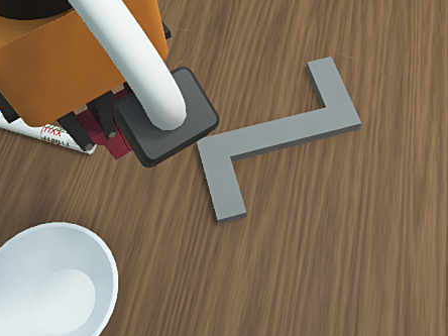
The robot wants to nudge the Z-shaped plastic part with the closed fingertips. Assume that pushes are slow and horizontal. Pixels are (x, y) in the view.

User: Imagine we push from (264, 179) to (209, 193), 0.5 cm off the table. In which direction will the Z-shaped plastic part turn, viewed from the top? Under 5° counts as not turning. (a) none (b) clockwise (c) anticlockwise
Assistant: b
